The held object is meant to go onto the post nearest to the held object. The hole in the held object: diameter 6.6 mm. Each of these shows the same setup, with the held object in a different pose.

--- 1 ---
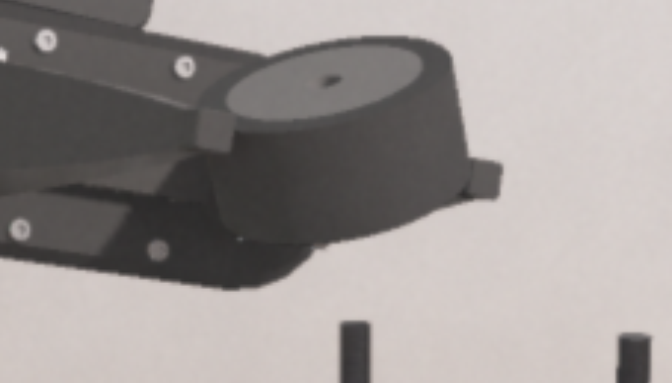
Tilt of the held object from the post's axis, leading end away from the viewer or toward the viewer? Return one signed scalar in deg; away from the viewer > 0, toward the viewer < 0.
14
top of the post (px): (355, 323)
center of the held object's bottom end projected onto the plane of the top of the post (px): (345, 320)
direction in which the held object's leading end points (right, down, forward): [0.19, 0.87, 0.45]
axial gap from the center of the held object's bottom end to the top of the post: 23.8 mm

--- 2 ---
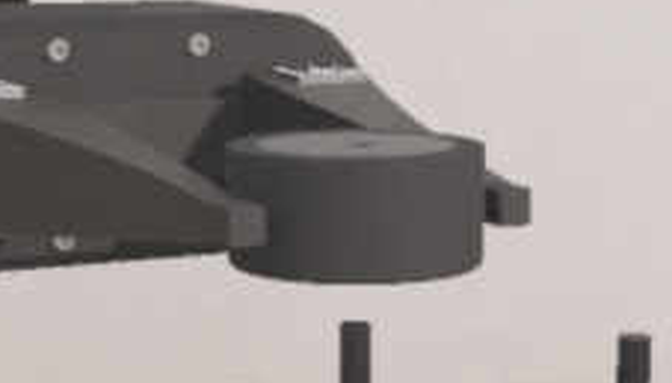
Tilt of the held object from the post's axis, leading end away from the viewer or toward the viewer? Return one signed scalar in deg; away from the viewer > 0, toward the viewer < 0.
0
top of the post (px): (355, 323)
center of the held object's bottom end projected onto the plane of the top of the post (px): (355, 323)
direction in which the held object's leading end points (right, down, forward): [0.00, 0.97, 0.24]
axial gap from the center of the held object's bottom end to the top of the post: 11.3 mm

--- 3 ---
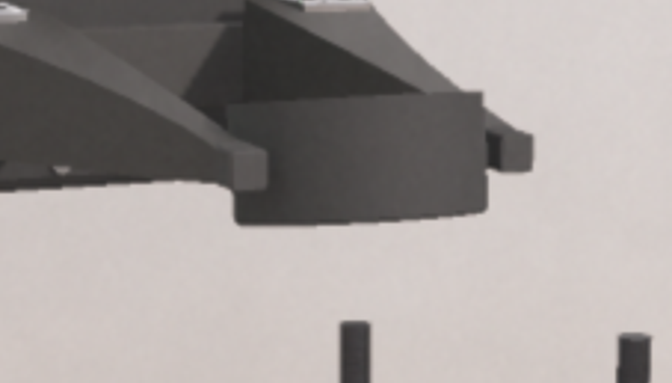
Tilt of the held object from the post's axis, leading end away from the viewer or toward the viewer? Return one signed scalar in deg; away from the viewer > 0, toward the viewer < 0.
-6
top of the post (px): (355, 323)
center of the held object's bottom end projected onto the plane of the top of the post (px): (360, 322)
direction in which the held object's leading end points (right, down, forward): [0.05, 0.99, 0.13]
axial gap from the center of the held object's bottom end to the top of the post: 19.6 mm

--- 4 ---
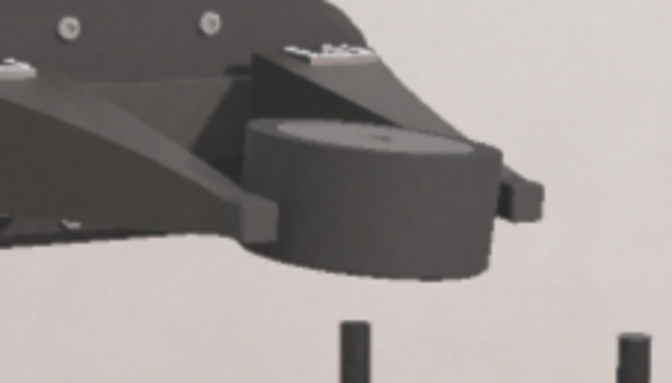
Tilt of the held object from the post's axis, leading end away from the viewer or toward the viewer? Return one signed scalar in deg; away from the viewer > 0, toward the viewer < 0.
0
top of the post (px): (355, 323)
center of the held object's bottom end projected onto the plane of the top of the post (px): (361, 322)
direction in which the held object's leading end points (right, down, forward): [-0.11, 0.97, 0.23]
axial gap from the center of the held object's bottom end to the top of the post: 12.6 mm

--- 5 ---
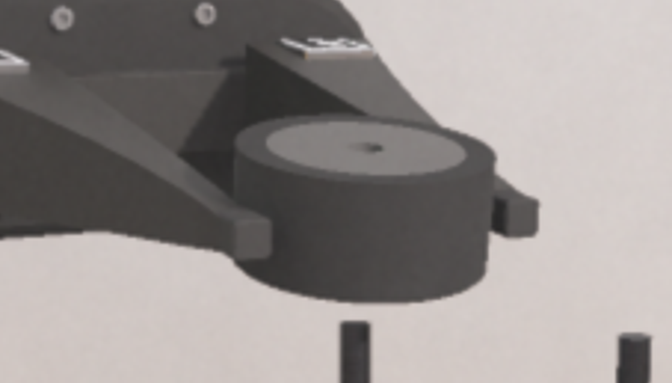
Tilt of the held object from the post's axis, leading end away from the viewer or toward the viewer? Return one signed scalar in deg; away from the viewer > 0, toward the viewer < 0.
8
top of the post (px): (355, 323)
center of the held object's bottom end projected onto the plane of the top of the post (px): (358, 326)
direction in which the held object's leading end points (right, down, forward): [-0.06, 0.93, 0.37]
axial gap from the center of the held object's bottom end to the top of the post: 11.7 mm

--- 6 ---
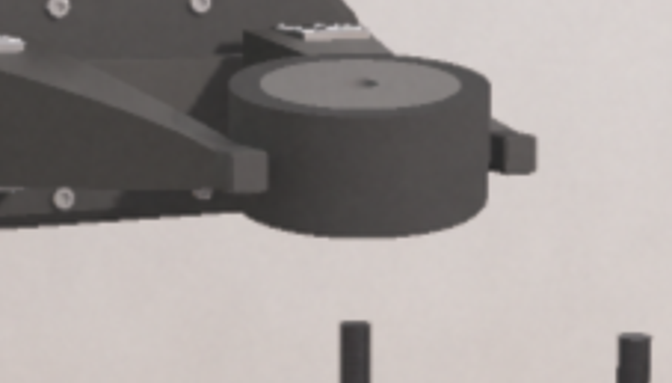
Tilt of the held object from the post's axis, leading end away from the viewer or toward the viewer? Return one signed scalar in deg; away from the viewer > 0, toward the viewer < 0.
9
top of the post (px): (355, 323)
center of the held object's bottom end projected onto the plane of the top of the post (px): (358, 324)
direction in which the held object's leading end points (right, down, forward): [0.00, 0.93, 0.38]
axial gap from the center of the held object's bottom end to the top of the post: 23.0 mm

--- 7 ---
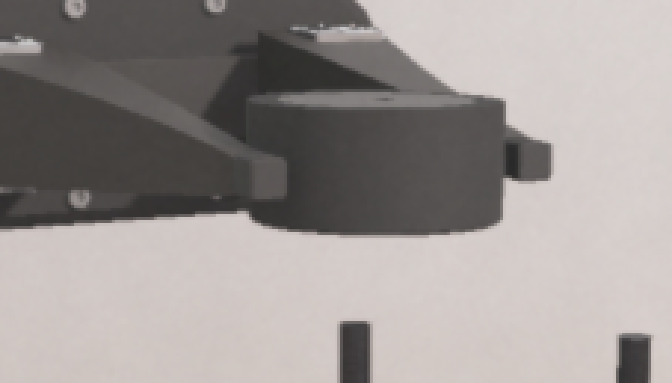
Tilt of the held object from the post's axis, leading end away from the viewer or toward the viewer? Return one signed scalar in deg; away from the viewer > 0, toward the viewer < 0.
-2
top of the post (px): (355, 323)
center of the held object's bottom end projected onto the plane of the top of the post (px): (374, 322)
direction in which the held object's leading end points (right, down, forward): [-0.01, 0.98, 0.21]
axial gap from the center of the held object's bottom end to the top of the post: 19.2 mm
